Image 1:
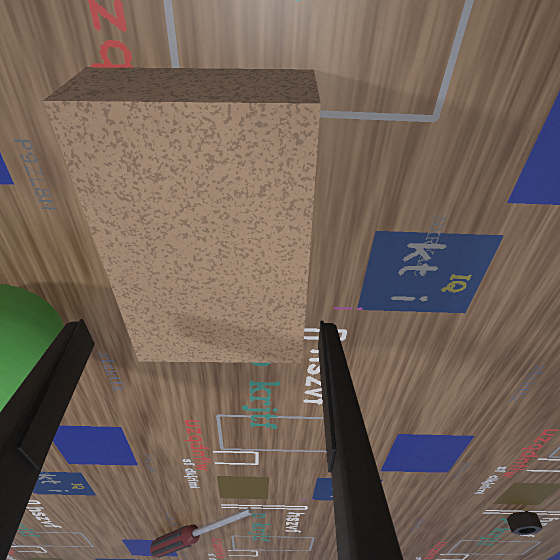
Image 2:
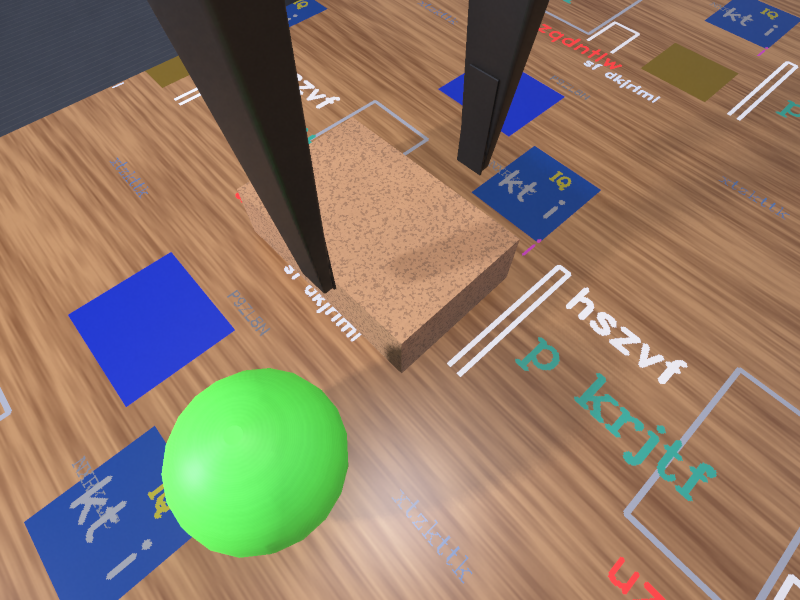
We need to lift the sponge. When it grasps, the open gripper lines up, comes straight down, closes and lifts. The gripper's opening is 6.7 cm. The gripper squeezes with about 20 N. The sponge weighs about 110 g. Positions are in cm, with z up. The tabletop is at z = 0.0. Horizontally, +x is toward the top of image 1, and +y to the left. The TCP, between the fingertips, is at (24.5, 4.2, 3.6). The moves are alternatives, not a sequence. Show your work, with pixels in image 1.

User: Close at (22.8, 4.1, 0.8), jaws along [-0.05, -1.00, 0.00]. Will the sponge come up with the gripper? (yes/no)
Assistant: Open fingertips: (132, 300) and (312, 308)
Their height above the table: 0.8 cm
Way in: clear.
The fingers overlap it by 1.7 cm from their tips.
Width at the pads: 5.9 cm
Once gripped, the pads press on it head-on.
Weight: about 110 g
Center of mass: (211, 239), 3.4 cm horizontally from the middle of where it's gripped
The pads can hold that.
Answer: yes

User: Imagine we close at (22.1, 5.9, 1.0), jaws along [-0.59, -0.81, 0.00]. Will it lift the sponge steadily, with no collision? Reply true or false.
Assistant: Open fingertips: (89, 282) and (251, 353)
Their height above the table: 1.0 cm
Way in: clear.
The fingers overlap it by 1.5 cm from their tips.
They meet a corner or a slope.
That's too steep for friction to hold.
Answer: false
